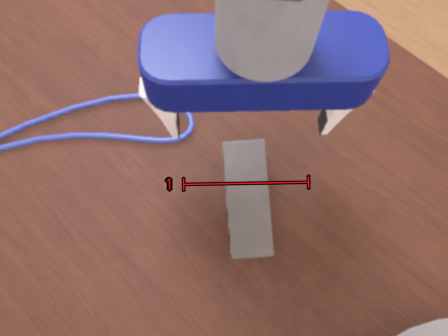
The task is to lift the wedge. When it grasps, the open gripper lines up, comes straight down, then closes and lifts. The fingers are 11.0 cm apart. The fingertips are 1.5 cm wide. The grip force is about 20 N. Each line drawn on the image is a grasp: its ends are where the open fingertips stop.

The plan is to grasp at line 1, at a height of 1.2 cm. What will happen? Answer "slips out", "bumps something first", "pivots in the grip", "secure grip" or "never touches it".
secure grip
